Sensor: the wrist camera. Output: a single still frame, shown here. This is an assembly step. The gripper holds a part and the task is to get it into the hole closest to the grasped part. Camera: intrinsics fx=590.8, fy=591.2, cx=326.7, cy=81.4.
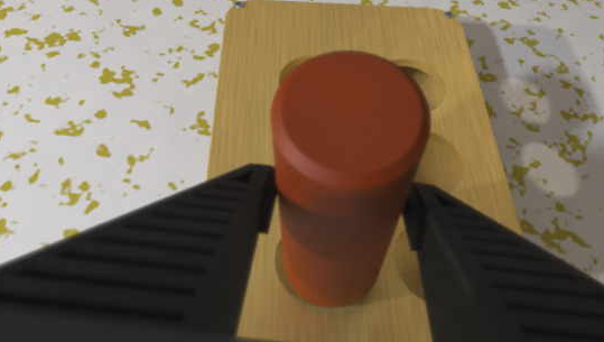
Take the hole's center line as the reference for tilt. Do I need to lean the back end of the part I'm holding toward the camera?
No.
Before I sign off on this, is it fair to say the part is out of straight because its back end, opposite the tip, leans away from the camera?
No
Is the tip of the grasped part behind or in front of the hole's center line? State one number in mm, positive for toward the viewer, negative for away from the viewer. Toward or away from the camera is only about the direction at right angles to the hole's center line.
1
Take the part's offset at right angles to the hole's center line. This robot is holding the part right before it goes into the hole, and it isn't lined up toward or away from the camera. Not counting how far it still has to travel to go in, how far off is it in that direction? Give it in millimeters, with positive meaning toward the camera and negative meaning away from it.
+1 mm
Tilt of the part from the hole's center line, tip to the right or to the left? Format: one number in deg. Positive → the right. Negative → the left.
2
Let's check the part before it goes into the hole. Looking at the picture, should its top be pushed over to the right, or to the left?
Right
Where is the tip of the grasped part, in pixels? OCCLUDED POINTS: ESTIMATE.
[332, 258]
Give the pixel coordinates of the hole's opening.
[322, 259]
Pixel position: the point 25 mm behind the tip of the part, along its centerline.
[335, 230]
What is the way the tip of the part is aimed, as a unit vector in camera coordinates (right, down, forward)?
[-0.03, 0.56, 0.83]
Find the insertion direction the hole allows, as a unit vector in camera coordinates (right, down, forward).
[-0.09, 0.68, 0.73]
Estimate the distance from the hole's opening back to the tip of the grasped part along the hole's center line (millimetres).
4
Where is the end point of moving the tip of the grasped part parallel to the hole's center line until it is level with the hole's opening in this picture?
[330, 264]
